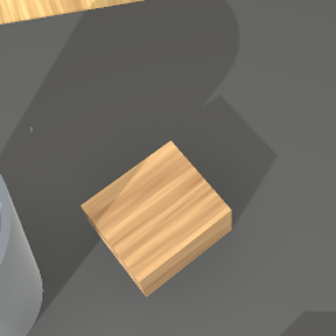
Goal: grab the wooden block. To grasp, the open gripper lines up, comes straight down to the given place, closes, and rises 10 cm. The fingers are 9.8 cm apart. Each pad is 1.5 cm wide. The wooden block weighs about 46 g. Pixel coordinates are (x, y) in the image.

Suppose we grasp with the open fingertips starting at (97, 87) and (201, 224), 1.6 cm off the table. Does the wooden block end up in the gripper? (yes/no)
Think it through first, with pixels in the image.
Way in: a finger hits the wooden block at (213, 210).
Answer: no
